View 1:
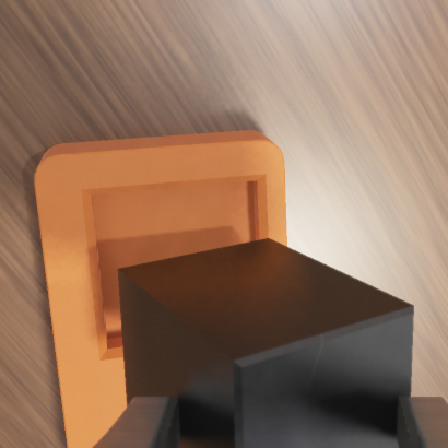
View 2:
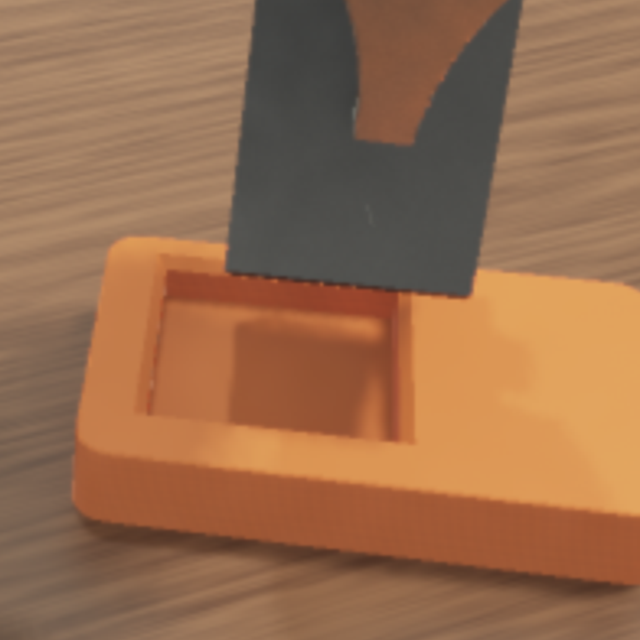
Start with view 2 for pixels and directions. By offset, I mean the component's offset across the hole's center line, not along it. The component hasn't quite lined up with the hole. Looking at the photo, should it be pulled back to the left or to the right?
It should be pulled back to the left.
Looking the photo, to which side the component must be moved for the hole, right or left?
Left
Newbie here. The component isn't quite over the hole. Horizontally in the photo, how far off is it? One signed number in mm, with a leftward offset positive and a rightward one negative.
-8.4 mm
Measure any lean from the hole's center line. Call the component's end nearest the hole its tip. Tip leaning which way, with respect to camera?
Toward the camera.
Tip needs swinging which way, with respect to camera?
Away from the camera.
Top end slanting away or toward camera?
away
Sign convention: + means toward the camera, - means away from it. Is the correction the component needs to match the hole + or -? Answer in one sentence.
The correction is +.
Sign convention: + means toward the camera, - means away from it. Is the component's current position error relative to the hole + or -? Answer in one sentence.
The error is -.
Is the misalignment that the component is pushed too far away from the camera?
Yes
